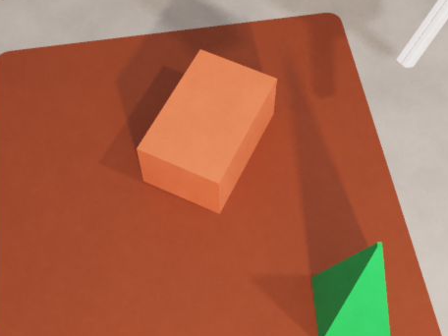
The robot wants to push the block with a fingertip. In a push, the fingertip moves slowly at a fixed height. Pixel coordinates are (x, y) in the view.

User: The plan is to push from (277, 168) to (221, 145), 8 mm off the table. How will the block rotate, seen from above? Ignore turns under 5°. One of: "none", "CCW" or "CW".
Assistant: none

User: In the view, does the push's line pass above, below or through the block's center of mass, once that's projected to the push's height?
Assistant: Through it

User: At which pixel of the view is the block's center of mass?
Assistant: (209, 130)

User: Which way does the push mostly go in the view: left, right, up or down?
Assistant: left
